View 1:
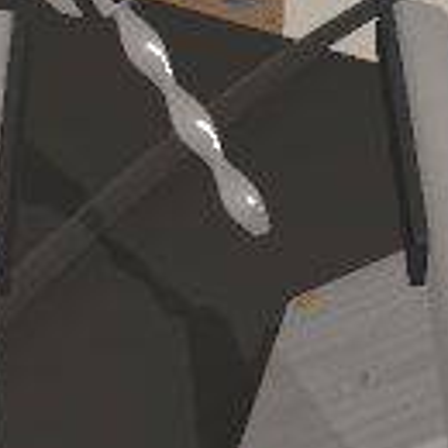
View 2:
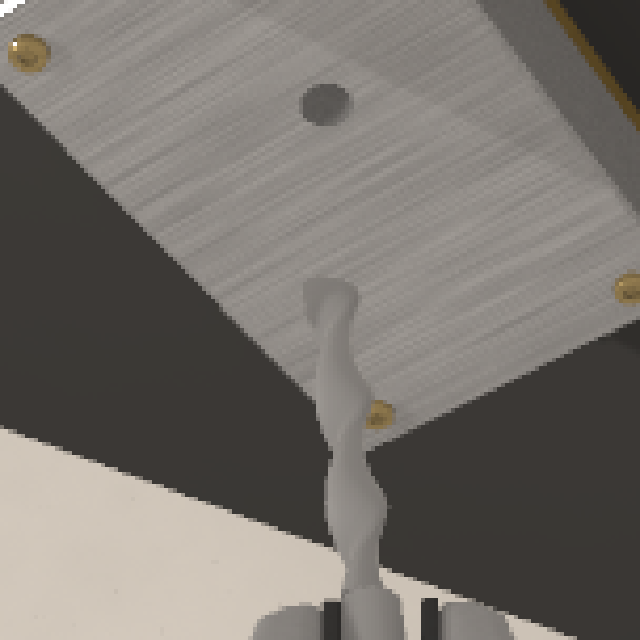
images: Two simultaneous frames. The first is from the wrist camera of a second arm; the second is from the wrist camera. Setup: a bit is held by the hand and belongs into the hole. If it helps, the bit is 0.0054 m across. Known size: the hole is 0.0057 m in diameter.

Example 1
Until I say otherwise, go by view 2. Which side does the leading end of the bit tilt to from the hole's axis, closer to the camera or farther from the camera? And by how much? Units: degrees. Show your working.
If it were straight, the bit would be seen about 41° from end-on
It's seen about 41° from end-on
Its back end leans 41 - 41 = 0°
So: 0°

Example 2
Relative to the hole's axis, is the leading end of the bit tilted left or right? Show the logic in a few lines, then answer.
Leading end at (331, 287)
30 mm back along its center line: (358, 517)
If it were straight, that would be at (336, 517)
The difference has a component of 21.7 px right
At about 11.65 px/mm, that's 21.7 / 11.65 = 1.9 mm
Its back end leans asin(1.9 / 30) = 4° that way, so its leading end points left
So: left

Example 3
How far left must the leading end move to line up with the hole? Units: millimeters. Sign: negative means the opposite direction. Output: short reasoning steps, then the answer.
Leading end at (331, 287), hole at (326, 105)
Gap along the axis ≈ 29.1 mm
Pushed straight in, it lands at (326, 106)
Its miss has a component of 0.0 px right
Scale that way ≈ 9.43 px/mm
Offset = 0.0 / 9.43 = 0.0 mm
So: 0.0

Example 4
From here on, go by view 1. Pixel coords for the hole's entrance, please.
(352, 384)

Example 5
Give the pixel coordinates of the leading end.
(261, 230)

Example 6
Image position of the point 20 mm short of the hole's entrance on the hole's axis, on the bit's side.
(290, 280)

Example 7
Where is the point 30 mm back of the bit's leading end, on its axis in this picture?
(154, 63)

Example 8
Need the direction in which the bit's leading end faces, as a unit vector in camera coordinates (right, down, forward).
[0.53, 0.85, 0.03]

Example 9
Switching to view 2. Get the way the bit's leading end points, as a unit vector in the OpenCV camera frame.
[-0.08, -0.71, 0.70]

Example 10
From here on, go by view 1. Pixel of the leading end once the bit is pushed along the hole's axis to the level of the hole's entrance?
(352, 384)
